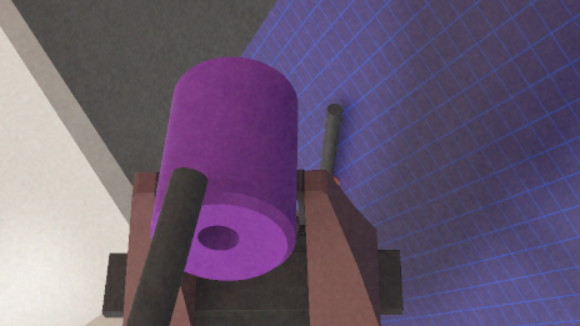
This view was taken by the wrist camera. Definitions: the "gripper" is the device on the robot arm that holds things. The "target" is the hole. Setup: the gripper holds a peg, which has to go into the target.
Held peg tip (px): (189, 178)
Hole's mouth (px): (218, 238)
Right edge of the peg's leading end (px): (208, 182)
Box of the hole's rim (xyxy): [197, 225, 239, 250]
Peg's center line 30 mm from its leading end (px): (152, 310)
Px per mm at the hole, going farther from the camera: 2.5
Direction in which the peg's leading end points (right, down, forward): [0.14, -0.82, 0.56]
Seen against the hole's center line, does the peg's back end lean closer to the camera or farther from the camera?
Farther
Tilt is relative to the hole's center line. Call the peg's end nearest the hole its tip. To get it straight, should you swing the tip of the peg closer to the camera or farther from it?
farther
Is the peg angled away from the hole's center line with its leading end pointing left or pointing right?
Right
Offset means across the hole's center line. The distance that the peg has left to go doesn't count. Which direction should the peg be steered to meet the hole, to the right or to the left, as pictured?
It should be steered to the right.
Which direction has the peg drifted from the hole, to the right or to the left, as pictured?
It has drifted to the left.
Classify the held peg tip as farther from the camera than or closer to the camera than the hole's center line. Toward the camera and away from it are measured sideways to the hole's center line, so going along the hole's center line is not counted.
Closer
